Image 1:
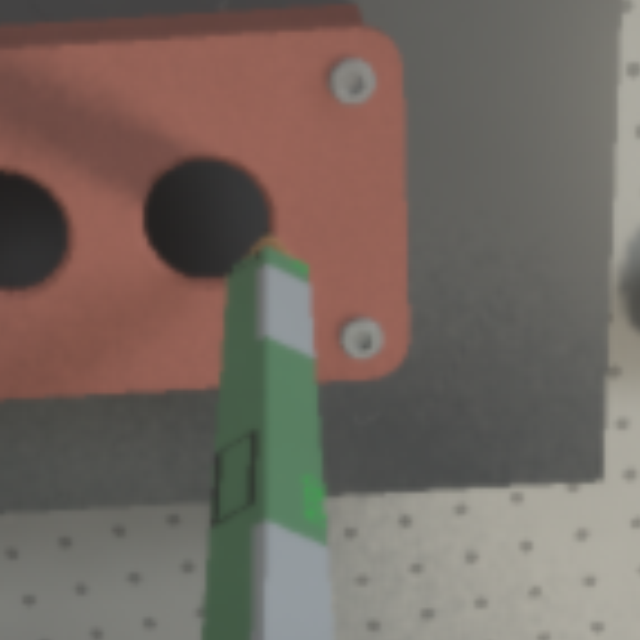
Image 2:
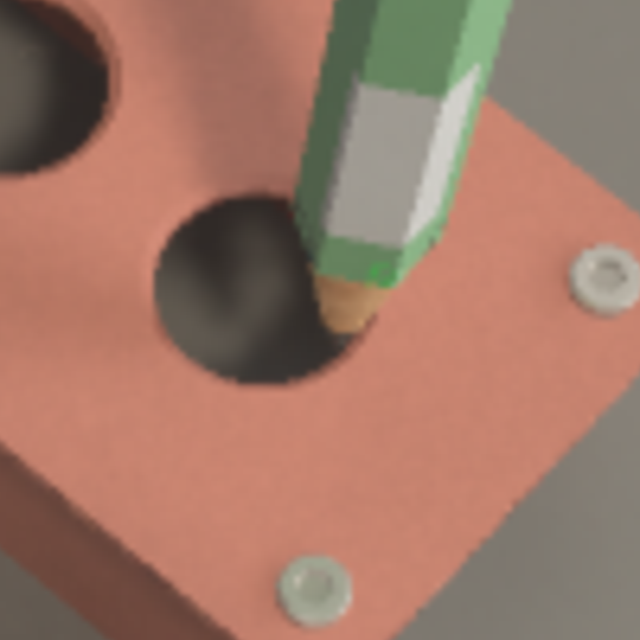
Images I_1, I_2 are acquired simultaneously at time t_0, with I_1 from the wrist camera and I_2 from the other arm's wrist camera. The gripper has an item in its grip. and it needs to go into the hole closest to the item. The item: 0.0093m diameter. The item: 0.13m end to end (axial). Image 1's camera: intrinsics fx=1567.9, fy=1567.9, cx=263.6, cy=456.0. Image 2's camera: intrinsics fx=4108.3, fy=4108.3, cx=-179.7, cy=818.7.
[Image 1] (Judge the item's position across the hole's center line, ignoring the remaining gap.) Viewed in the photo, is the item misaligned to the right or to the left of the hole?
Right
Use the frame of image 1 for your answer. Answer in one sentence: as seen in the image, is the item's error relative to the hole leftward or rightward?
Its error is rightward.
